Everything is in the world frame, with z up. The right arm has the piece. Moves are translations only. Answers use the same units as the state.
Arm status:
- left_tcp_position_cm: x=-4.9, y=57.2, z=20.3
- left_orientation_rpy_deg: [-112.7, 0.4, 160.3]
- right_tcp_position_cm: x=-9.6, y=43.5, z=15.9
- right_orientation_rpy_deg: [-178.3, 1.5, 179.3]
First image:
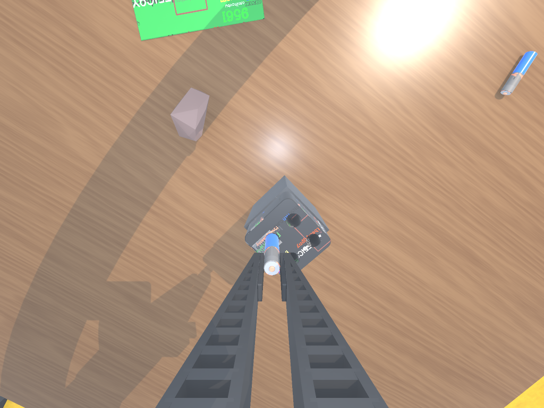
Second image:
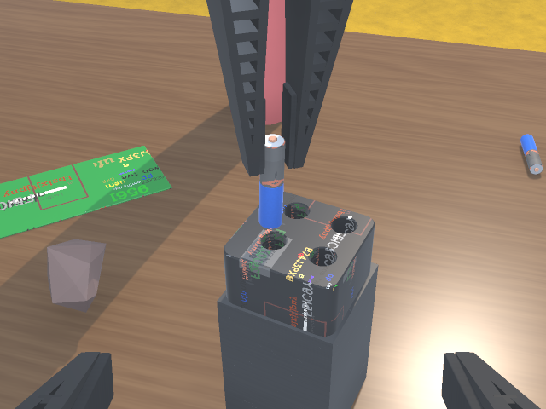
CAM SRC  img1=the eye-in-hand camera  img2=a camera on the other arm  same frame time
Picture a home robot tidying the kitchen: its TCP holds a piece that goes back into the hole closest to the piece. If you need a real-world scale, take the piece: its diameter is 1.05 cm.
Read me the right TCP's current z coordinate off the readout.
15.9 cm
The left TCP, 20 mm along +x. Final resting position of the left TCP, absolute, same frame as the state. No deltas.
x=-2.9, y=57.2, z=20.3
